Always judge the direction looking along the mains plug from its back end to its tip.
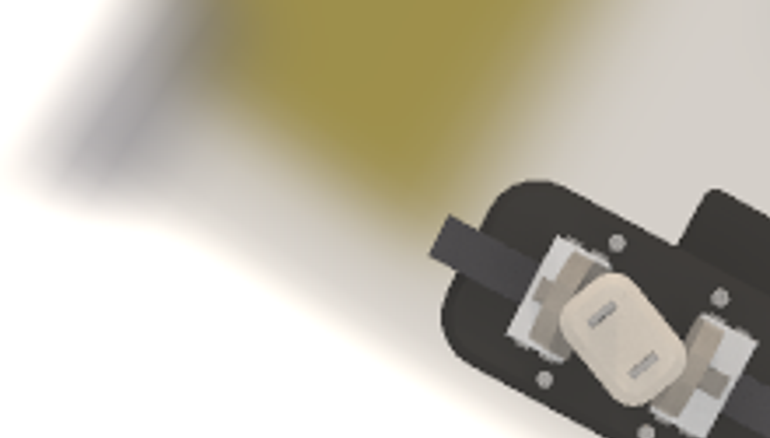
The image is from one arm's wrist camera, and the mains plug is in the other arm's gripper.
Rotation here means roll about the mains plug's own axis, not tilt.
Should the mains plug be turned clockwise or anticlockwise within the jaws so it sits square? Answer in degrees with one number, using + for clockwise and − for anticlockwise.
22
